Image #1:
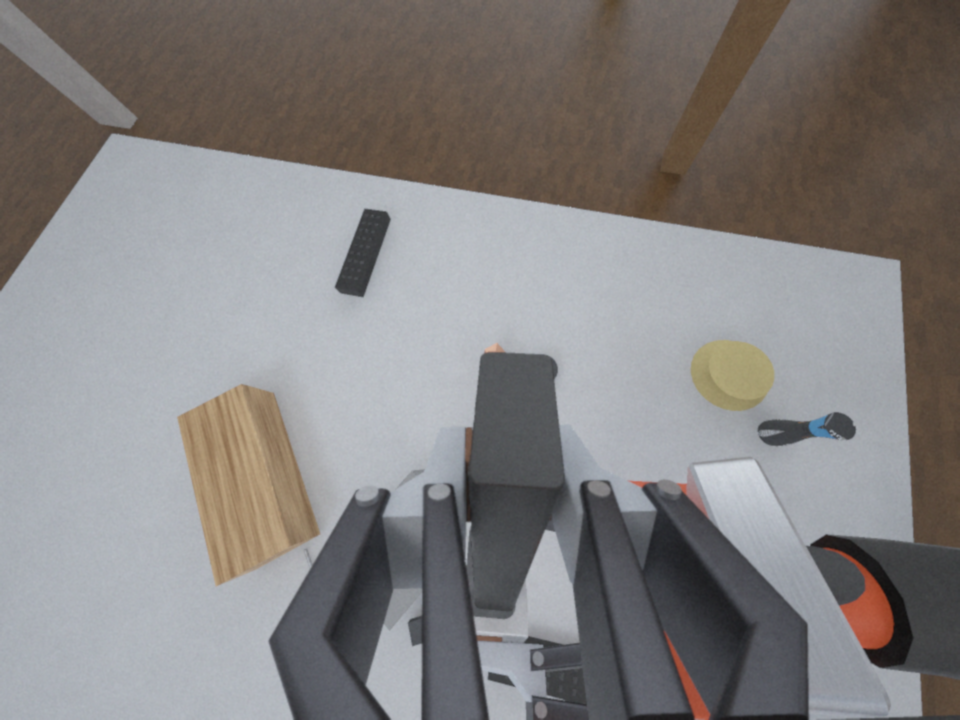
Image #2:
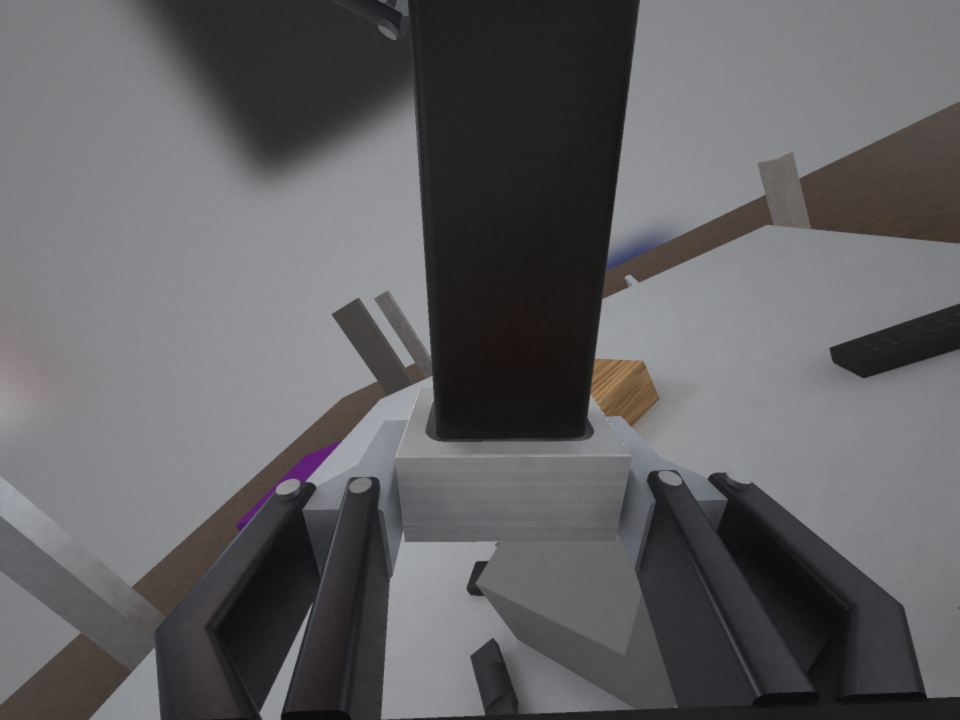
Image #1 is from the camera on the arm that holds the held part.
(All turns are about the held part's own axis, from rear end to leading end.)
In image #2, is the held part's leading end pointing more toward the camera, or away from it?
Away
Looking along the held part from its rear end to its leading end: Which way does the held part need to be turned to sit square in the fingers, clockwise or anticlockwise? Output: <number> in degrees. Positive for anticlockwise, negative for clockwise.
5.4
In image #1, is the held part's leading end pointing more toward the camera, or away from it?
Away
